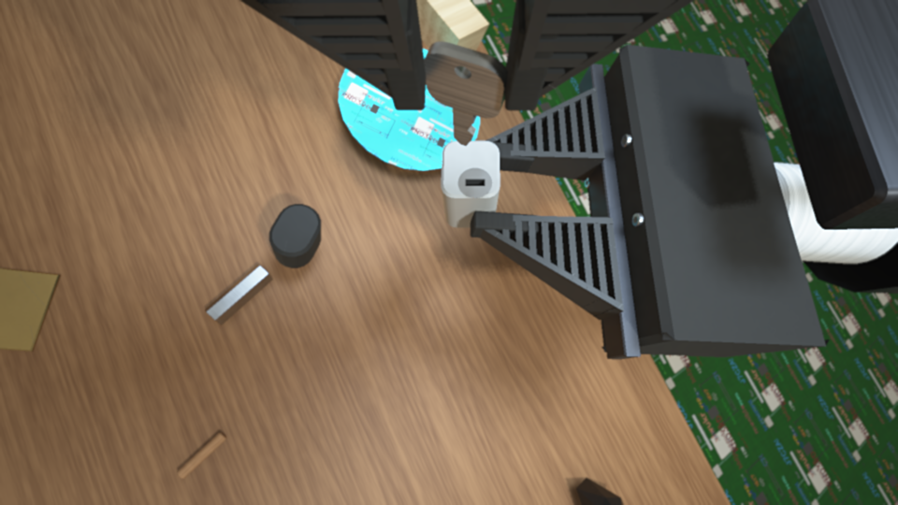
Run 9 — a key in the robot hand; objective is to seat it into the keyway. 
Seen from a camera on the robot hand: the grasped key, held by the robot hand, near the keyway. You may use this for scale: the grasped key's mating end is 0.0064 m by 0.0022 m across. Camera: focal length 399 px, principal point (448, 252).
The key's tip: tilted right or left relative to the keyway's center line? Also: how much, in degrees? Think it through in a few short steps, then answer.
Tip at (464, 142)
30 mm back along its center line: (465, 80)
If it were straight, that would be at (463, 67)
The difference has a component of 1.9 px right
At about 4.21 px/mm, that's 1.9 / 4.21 = 0.5 mm
Its back end leans asin(0.5 / 30) = 1° that way, so its tip points left
So: left, 1°

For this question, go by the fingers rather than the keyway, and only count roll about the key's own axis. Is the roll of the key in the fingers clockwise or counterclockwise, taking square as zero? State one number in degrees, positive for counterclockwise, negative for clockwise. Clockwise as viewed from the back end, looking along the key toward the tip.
-20

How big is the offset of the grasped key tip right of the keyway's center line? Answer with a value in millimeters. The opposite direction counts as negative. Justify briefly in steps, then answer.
Tip at (464, 142), keyway at (475, 182)
Gap along the axis ≈ 22.7 mm
Pushed straight in, it lands at (465, 179)
Its miss has a component of 10.1 px left
Scale that way ≈ 2.77 px/mm
Offset = 10.1 / 2.77 = 3.6 mm
So: -3.6

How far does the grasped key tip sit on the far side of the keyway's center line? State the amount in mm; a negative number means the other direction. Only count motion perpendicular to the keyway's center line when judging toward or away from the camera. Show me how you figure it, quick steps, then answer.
Tip at (464, 142), keyway at (475, 182)
Gap along the axis ≈ 22.7 mm
Pushed straight in, it lands at (465, 179)
Its miss has a component of 3.4 px away from the camera
Scale that way ≈ 2.44 px/mm
Offset = 3.4 / 2.44 = 1.4 mm
So: 1.4

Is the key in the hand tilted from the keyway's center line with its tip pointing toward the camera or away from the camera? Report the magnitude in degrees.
away, 7°

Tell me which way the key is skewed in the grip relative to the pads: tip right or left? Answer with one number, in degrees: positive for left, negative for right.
0

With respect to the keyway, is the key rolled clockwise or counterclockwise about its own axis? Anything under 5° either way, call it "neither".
clockwise
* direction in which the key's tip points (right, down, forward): [0.03, 0.22, 0.98]
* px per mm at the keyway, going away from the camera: 2.4
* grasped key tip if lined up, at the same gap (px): (476, 146)
